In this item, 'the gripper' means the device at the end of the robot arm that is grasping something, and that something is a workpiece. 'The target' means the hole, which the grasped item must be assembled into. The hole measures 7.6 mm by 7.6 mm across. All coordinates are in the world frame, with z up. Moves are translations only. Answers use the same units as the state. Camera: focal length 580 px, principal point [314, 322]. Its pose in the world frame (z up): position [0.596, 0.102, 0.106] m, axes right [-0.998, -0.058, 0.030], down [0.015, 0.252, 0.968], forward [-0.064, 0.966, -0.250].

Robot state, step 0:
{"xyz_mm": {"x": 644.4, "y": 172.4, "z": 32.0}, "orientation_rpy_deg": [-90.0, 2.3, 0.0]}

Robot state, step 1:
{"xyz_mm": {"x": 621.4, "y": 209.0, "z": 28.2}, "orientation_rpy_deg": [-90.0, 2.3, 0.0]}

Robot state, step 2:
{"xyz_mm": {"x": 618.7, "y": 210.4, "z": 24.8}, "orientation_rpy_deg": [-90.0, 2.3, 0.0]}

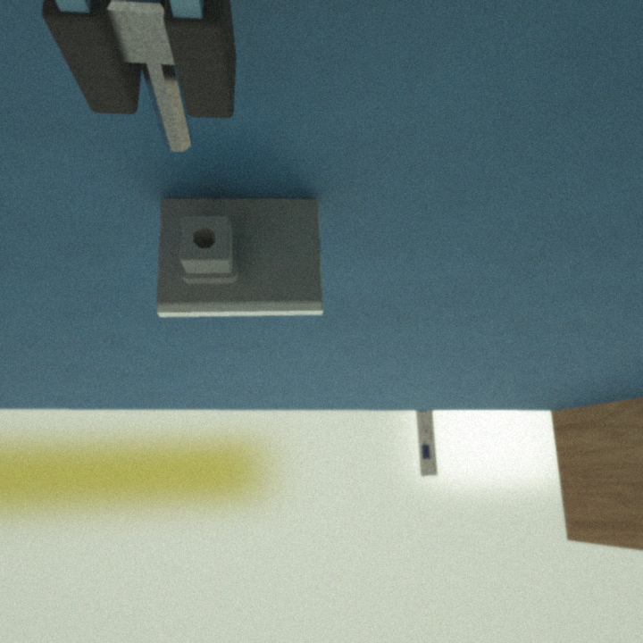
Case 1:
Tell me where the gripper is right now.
{"x": 618.7, "y": 210.4, "z": 24.8}
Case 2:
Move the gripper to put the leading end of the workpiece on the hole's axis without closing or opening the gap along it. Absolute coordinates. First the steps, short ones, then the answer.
Now at {"x": 618.7, "y": 210.4, "z": 24.8}
Move by {"x": 1.1, "y": 0.0, "z": 0.1}
x: 618.7 + 1.1 = 619.8
y: 210.4 + 0.0 = 210.4
z: 24.8 + 0.1 = 24.9
Final answer: {"x": 619.8, "y": 210.4, "z": 24.9}
